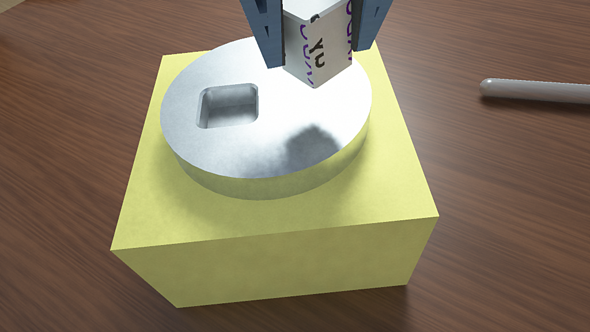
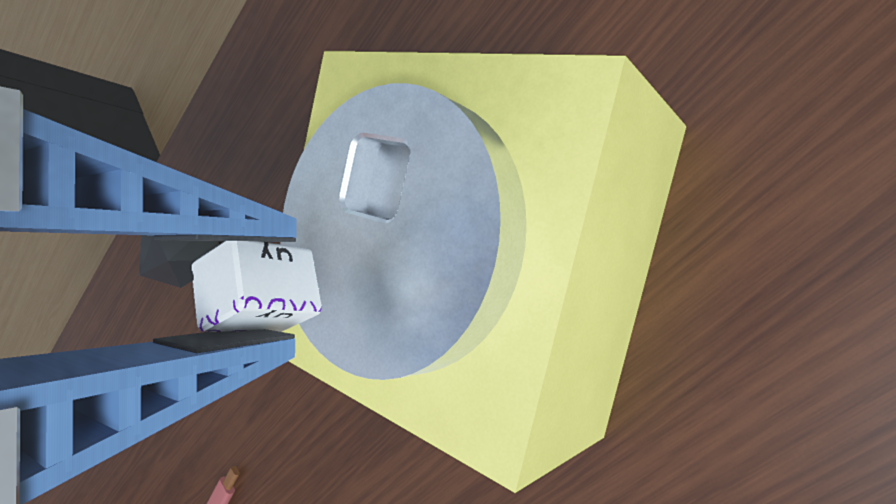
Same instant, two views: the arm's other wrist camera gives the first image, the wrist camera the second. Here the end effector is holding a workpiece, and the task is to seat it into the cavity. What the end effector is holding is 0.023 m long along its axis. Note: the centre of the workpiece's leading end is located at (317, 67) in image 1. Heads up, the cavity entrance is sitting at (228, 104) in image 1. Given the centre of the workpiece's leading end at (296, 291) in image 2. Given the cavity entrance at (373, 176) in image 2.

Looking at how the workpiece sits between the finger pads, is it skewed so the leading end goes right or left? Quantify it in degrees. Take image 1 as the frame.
Right, 7°
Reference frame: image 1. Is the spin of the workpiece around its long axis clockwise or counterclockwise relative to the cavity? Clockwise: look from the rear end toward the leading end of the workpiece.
Counterclockwise
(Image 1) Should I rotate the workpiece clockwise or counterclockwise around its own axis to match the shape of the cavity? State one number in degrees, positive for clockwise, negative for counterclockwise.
+36
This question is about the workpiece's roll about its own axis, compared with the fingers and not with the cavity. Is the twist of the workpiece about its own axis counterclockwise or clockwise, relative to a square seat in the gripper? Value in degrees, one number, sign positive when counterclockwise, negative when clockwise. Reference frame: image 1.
+23
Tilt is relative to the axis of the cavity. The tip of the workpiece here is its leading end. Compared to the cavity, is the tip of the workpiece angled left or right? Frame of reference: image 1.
Right.
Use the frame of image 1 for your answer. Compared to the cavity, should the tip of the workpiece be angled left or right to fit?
Left.
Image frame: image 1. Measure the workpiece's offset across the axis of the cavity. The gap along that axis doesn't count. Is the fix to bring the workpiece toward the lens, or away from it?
Away from the lens, 6.1 mm.
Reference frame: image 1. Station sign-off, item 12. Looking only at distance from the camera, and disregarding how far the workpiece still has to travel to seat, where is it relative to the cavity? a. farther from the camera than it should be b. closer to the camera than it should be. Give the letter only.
b
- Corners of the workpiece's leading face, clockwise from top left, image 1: (284, 69), (318, 47), (351, 65), (315, 89)
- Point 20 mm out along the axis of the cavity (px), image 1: (213, 57)
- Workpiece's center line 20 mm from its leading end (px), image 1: (310, 8)
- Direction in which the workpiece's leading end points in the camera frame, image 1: [0.14, 0.60, 0.79]
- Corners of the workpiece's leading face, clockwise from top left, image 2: (273, 273), (311, 251), (322, 310), (281, 329)
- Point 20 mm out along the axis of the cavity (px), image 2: (313, 161)
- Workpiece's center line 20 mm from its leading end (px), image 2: (224, 285)
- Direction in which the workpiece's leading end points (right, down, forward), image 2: [0.57, 0.13, 0.81]
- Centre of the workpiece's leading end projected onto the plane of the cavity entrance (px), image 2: (339, 291)
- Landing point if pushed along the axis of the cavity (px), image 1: (318, 101)
